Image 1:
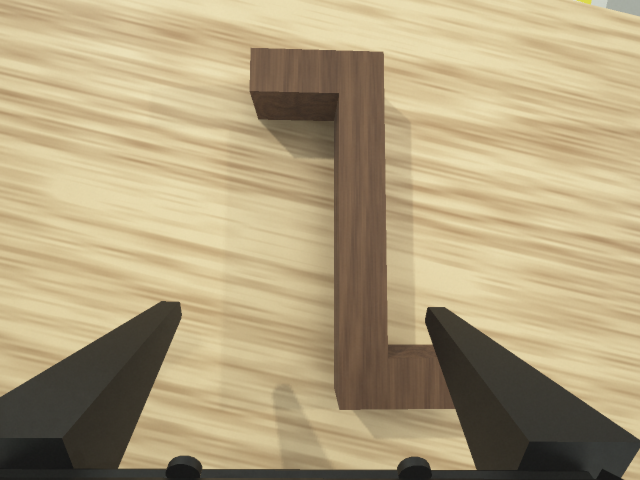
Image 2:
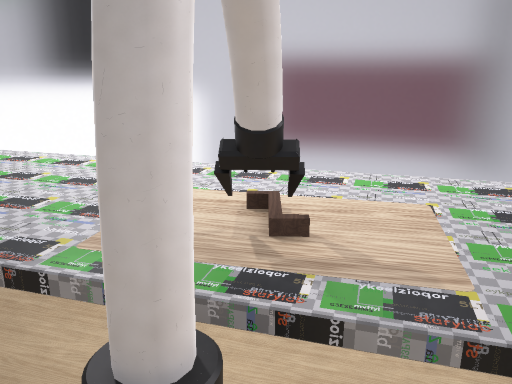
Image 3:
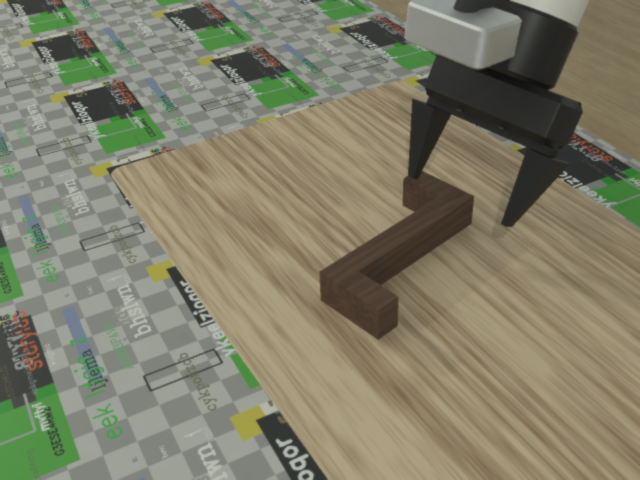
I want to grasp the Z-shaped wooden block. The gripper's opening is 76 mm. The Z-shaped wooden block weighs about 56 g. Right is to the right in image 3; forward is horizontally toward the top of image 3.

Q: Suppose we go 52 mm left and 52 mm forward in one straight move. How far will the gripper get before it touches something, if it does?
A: All the way
